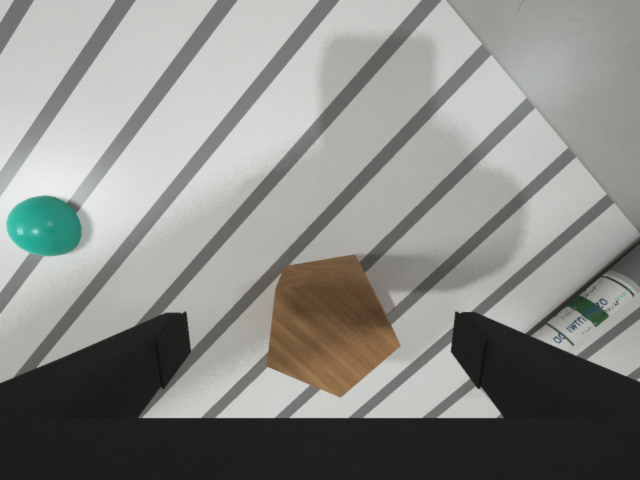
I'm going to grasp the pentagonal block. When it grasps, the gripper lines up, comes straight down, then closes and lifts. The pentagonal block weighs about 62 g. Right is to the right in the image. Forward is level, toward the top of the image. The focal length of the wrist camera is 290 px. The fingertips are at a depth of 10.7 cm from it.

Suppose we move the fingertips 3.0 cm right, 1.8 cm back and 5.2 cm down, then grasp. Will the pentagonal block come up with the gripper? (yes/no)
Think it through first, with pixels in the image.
Open fingertips: (287, 311) and (461, 311)
Their height above the table: 1.3 cm
Way in: a finger hits the pentagonal block at (281, 346).
Answer: no

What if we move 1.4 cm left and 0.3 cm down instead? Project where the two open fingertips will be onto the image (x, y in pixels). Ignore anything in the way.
(156, 327) and (413, 327)

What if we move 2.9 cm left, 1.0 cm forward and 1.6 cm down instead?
(132, 290) and (367, 290)

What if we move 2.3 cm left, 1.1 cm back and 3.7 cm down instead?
(176, 311) and (370, 311)

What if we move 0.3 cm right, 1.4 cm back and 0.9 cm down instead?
(209, 352) and (447, 351)

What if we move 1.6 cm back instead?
(193, 370) and (448, 370)

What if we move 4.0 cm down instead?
(225, 289) and (417, 289)
